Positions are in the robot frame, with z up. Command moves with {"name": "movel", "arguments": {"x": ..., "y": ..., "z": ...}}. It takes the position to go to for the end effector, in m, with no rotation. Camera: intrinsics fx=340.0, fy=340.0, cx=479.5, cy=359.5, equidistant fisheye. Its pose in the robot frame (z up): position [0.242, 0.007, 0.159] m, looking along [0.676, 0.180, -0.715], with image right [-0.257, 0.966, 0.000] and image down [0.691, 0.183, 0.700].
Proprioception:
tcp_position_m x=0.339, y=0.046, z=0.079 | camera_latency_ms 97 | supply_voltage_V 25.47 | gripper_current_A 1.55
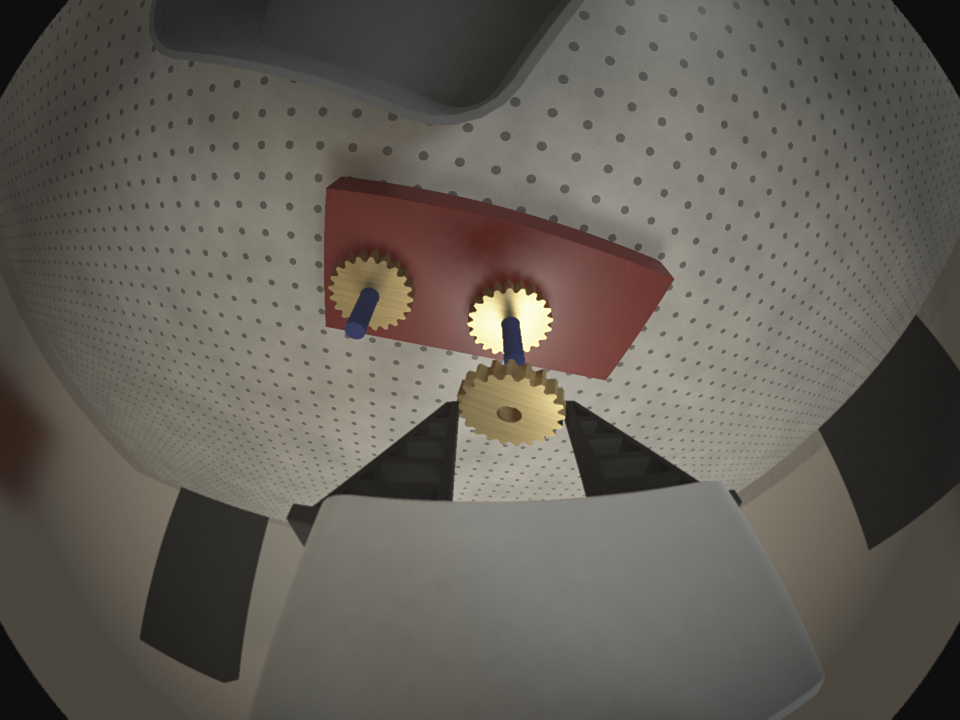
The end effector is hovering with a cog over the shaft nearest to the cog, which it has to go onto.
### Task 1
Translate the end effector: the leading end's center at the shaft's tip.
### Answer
{"name": "movel", "arguments": {"x": 0.338, "y": 0.048, "z": 0.058}}
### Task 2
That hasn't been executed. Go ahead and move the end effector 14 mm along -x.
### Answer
{"name": "movel", "arguments": {"x": 0.325, "y": 0.046, "z": 0.079}}
